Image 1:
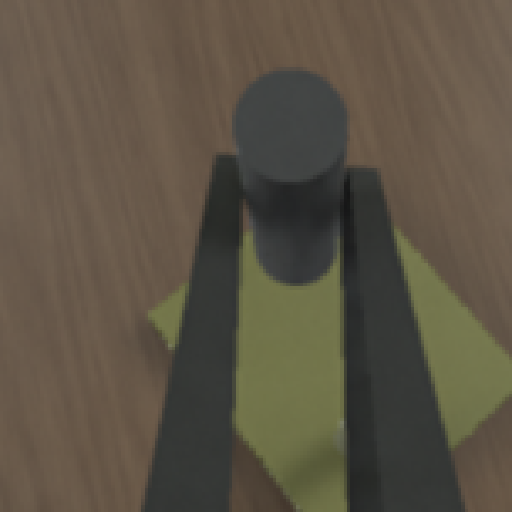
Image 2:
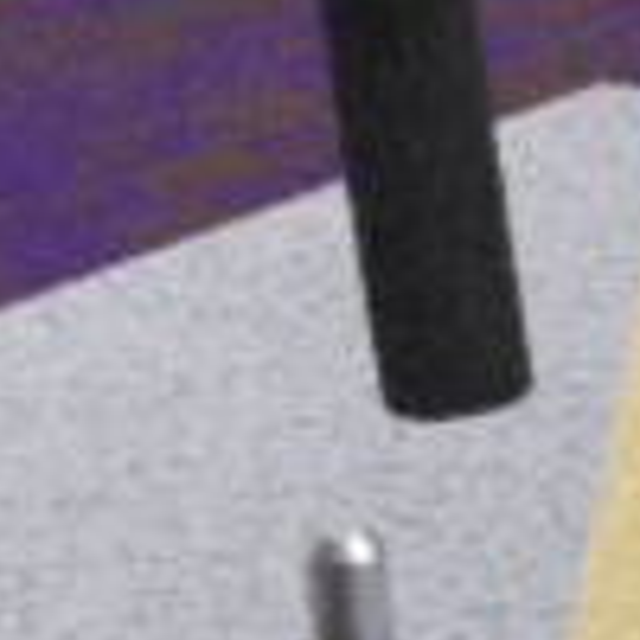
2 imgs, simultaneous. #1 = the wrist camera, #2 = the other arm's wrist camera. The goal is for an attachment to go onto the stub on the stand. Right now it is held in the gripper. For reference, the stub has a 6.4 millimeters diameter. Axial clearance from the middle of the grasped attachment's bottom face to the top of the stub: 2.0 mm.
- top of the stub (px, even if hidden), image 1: [385, 388]
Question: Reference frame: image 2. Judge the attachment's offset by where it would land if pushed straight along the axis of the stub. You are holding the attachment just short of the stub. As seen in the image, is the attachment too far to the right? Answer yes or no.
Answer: Yes
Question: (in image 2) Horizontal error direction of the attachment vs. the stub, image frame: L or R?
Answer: R
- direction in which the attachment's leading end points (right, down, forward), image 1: [0.01, 0.39, 0.92]
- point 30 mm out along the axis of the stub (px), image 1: [408, 353]
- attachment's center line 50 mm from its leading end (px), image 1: [292, 162]
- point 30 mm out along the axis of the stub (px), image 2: [296, 134]
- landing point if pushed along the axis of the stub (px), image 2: [461, 418]
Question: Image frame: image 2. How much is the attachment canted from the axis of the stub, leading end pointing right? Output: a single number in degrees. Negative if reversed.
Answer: 3
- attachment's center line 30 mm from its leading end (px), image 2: [401, 32]
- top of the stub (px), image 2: [340, 529]
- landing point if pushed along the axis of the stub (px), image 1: [296, 246]
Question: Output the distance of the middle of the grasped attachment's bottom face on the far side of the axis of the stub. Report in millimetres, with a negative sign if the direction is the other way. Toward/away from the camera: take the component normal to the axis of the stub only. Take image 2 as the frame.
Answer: 22
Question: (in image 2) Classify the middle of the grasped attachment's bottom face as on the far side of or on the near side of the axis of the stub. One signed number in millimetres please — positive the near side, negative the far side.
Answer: -22
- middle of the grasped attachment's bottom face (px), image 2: [458, 395]
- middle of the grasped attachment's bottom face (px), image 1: [296, 243]
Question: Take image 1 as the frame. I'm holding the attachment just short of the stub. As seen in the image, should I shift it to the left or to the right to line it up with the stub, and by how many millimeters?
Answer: To the right, 13 mm
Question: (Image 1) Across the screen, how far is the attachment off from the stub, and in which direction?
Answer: 13 mm to the left
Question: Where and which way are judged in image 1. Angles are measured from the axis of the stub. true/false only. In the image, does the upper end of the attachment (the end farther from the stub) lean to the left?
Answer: true
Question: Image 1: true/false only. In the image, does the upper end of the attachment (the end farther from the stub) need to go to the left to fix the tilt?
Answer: false
